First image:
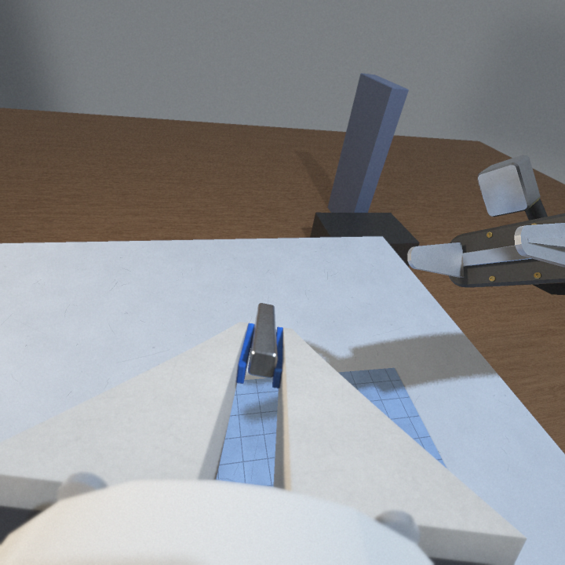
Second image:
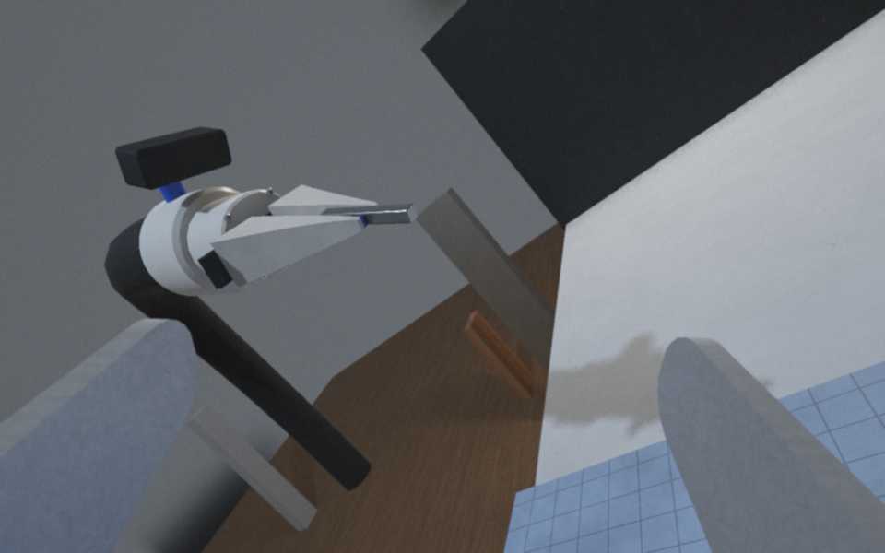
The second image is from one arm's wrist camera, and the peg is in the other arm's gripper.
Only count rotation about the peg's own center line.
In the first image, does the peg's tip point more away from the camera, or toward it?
away
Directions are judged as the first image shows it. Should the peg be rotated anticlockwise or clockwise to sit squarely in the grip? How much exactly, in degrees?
4 deg anticlockwise
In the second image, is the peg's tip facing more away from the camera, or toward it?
toward
